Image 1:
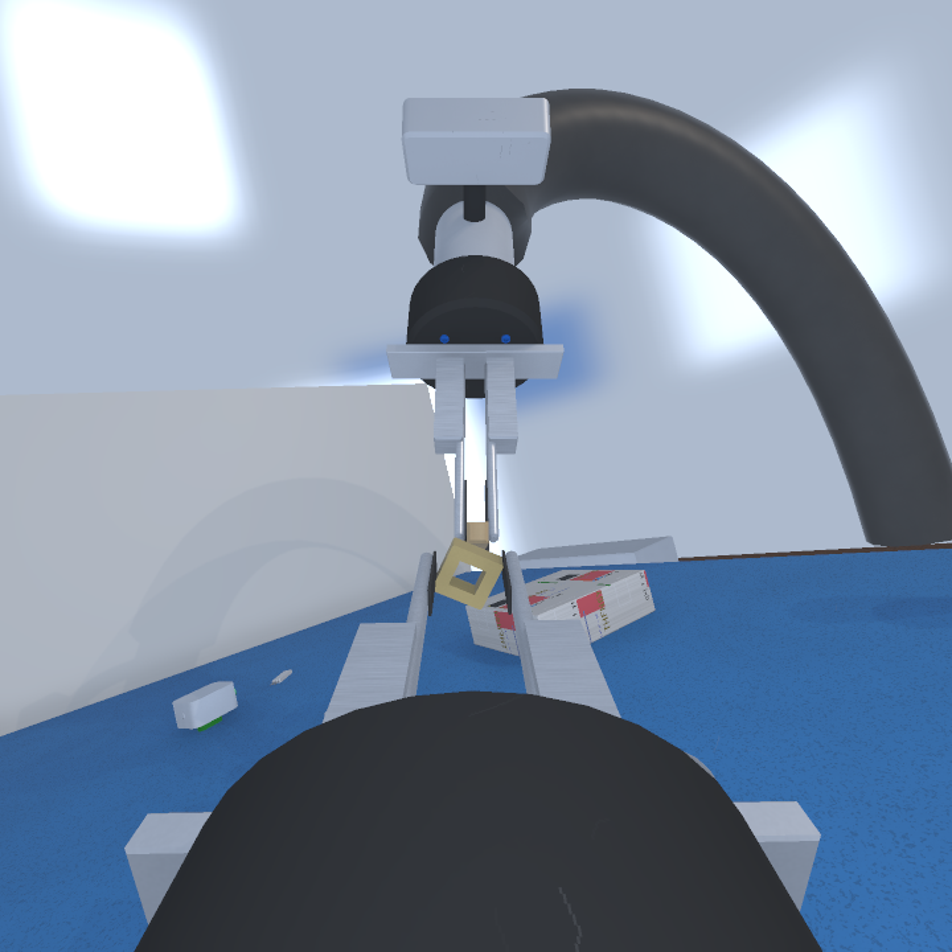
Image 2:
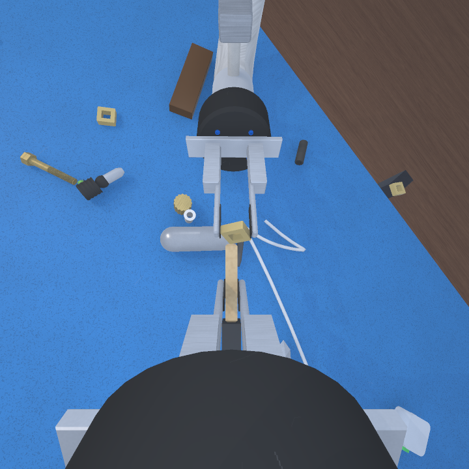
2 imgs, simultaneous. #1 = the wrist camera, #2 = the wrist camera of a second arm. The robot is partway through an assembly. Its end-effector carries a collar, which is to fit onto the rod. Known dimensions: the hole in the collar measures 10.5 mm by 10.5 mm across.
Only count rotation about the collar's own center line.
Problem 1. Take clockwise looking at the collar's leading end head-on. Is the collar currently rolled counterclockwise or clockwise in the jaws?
Counterclockwise

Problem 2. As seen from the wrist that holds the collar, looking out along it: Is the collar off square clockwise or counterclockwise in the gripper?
Clockwise

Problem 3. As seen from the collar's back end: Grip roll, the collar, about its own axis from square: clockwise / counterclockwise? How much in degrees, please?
Clockwise, 24.7°
